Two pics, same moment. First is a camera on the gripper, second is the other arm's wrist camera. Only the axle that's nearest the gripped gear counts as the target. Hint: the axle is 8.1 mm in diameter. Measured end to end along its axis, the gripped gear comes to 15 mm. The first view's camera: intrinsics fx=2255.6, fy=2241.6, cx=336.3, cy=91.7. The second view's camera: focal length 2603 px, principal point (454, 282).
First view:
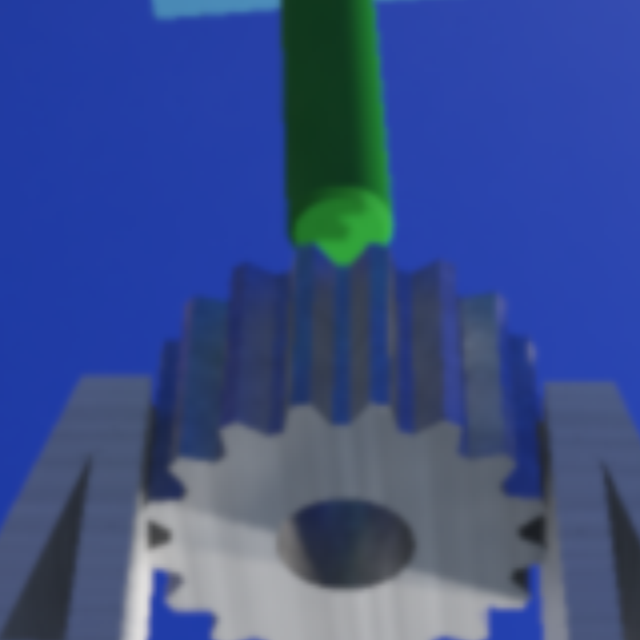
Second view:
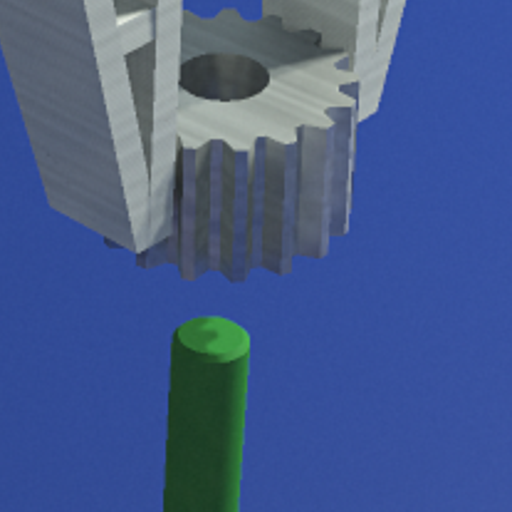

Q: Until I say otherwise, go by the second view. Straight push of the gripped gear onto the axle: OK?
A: Not yet. Tilt the gripped gear's back end 2° away from the camera, pivoting on its leading end. Then push it straight on.
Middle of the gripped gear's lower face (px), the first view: (347, 381)
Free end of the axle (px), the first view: (339, 232)
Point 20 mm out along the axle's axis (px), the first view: (350, 427)
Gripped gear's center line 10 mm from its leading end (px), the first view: (346, 489)
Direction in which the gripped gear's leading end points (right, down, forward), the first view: [0.01, -0.62, 0.79]
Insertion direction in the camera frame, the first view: [-0.04, -0.61, 0.79]
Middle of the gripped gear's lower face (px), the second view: (219, 205)
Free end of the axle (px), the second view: (211, 334)
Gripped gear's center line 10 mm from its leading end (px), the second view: (221, 119)
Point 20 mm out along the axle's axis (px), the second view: (221, 166)
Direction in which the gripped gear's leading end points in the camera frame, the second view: [-0.07, 0.81, 0.58]
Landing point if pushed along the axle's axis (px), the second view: (211, 335)
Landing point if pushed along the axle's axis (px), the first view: (339, 233)
